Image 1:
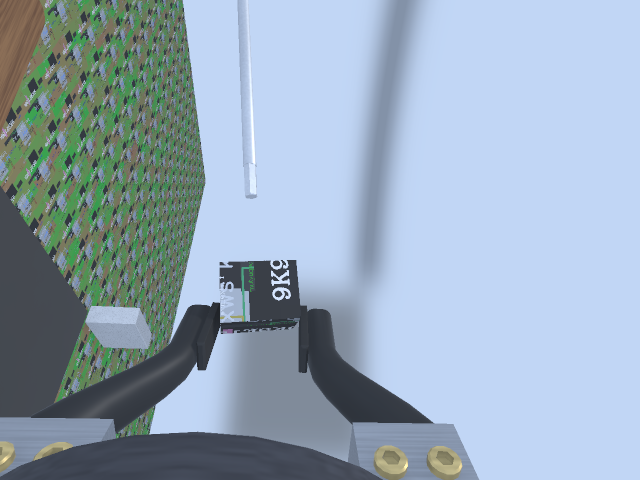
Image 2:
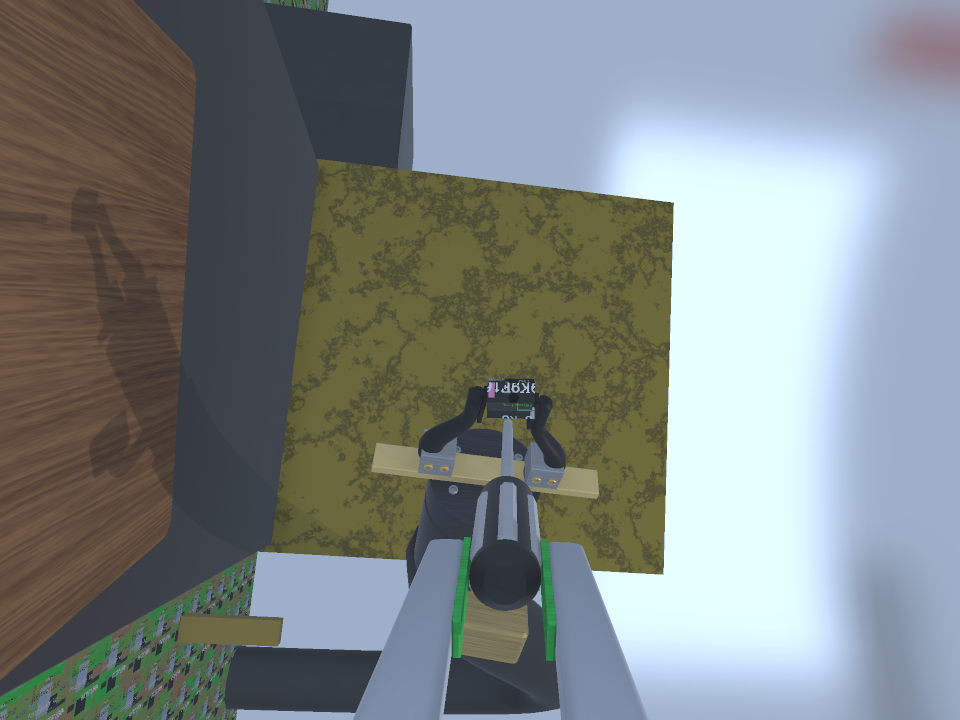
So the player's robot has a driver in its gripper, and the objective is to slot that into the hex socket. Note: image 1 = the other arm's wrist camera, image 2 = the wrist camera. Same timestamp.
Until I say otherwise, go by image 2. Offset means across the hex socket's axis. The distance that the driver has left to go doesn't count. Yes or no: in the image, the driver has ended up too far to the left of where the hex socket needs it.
Yes

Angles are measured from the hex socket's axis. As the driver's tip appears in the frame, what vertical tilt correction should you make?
Tip tilted down

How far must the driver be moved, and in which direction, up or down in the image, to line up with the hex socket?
7.2 mm up

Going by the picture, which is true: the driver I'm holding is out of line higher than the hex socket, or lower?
lower

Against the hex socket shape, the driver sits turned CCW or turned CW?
CCW

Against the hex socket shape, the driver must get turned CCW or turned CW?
CW
